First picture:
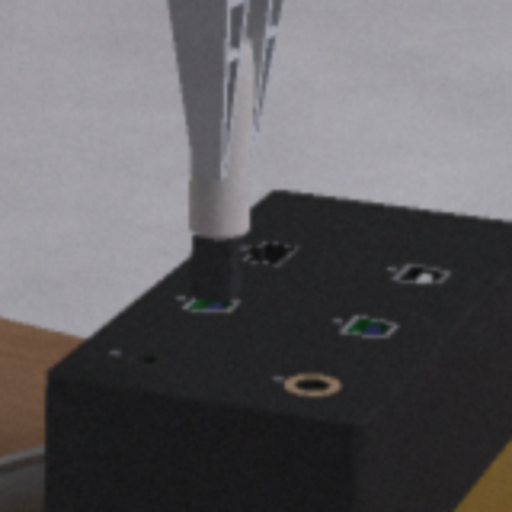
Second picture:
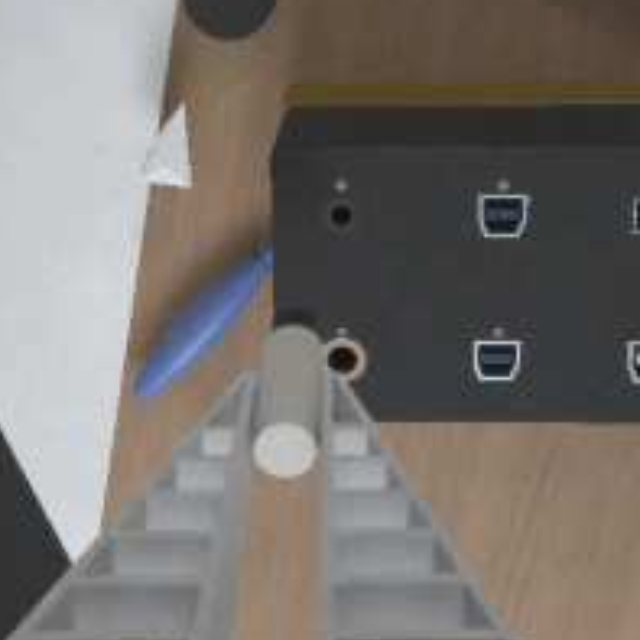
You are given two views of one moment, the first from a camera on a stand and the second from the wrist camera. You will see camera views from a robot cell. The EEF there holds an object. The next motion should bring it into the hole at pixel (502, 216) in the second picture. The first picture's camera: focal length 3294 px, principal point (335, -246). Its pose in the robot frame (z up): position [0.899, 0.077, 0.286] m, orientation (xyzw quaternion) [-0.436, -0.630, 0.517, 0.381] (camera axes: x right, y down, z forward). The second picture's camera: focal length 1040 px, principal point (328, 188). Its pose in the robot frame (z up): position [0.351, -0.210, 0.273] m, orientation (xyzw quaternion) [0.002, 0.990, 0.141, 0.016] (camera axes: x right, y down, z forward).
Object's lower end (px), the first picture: (216, 294)
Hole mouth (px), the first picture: (212, 304)
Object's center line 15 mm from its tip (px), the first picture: (219, 214)
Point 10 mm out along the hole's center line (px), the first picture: (213, 255)
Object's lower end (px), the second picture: (295, 325)
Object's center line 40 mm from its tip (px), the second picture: (287, 427)
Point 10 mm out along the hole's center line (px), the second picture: (509, 231)
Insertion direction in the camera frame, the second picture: [0.03, -0.28, 0.96]
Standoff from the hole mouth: 17.8 mm
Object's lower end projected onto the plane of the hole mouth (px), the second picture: (300, 291)
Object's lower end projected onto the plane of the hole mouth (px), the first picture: (214, 388)
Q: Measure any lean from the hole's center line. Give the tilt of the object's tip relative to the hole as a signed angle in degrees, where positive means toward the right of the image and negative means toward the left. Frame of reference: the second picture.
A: -2°
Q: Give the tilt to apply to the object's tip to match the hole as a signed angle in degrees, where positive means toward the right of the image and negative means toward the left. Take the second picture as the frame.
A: +2°
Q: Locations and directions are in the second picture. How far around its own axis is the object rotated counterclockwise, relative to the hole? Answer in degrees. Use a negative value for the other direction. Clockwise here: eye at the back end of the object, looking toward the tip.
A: 0
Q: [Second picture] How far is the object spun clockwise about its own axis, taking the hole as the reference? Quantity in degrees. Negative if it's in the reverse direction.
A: 0
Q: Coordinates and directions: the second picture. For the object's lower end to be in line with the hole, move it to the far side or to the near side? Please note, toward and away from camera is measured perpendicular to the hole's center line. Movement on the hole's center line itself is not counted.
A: Near side
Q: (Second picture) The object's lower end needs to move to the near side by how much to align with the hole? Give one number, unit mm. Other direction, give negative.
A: 12.2
